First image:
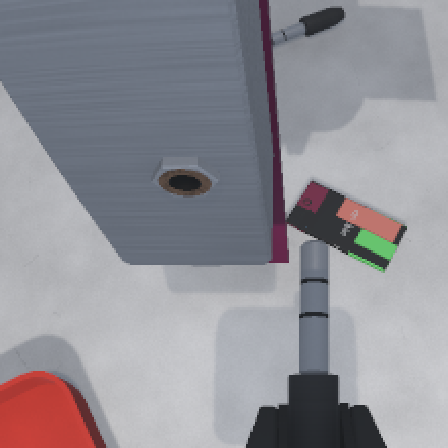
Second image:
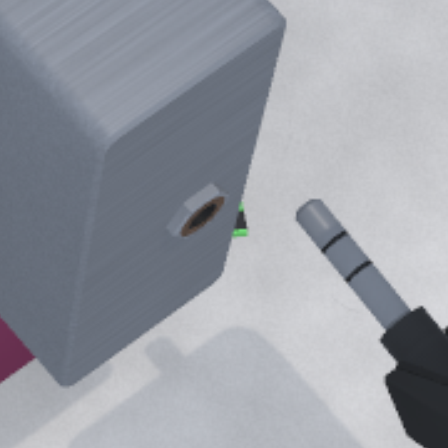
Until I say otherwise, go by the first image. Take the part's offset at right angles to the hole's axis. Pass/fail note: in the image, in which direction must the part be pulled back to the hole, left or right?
Left

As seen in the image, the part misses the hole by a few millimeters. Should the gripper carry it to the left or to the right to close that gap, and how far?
To the left, 28.0 mm

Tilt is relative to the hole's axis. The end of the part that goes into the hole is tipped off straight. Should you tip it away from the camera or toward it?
away

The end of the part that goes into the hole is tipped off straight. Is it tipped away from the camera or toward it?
toward

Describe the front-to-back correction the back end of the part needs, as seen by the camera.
Leaning toward the camera

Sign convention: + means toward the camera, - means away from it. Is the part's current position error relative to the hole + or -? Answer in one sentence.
The error is -.

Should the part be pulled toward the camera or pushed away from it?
pulled

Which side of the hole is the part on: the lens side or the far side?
the far side
